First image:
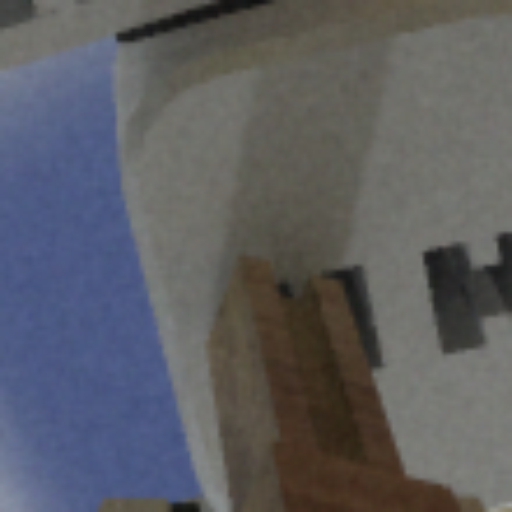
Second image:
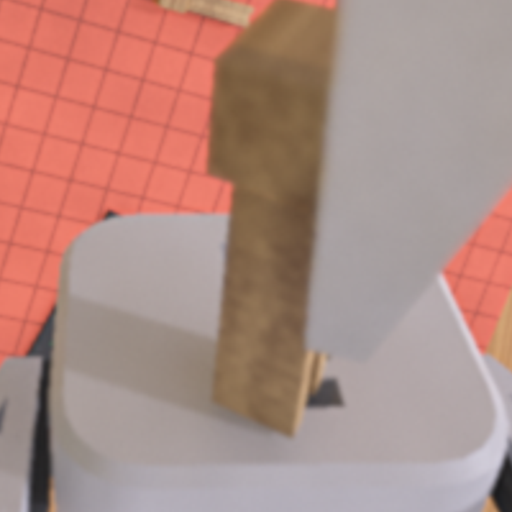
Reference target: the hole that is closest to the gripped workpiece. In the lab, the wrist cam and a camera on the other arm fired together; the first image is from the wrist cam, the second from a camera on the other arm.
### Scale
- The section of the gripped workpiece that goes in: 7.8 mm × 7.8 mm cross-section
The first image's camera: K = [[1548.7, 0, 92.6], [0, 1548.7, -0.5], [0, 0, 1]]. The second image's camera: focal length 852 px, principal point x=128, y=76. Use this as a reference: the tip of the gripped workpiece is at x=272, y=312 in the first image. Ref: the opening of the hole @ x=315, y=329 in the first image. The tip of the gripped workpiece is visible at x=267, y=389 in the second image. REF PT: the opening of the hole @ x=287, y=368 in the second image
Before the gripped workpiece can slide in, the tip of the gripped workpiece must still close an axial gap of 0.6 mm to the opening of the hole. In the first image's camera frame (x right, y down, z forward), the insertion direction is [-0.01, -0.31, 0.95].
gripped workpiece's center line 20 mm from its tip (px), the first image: x=312, y=475
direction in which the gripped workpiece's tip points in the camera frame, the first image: [-0.01, -0.31, 0.95]
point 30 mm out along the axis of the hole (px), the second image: x=329, y=105
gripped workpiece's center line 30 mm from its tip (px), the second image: x=306, y=119
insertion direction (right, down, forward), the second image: [-0.01, 0.86, 0.51]
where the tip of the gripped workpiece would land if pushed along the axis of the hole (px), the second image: x=267, y=393
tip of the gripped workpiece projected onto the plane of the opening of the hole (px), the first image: x=271, y=309

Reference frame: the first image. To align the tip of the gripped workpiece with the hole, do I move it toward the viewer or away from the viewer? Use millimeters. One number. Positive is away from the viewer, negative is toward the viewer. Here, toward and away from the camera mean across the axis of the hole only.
+2.6

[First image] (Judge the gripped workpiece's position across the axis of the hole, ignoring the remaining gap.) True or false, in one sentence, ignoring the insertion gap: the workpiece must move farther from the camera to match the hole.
True, it must move farther from the camera.

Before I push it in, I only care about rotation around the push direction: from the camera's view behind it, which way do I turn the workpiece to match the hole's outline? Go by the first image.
Counterclockwise

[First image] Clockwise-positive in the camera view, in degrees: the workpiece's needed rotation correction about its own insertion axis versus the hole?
-31°

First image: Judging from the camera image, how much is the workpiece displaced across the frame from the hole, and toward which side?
2.7 mm toward the left

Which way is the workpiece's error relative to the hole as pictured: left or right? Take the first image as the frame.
Left

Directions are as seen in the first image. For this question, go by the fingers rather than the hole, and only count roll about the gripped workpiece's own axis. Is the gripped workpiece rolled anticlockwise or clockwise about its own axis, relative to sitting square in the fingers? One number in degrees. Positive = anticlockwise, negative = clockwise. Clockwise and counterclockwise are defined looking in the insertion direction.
-16
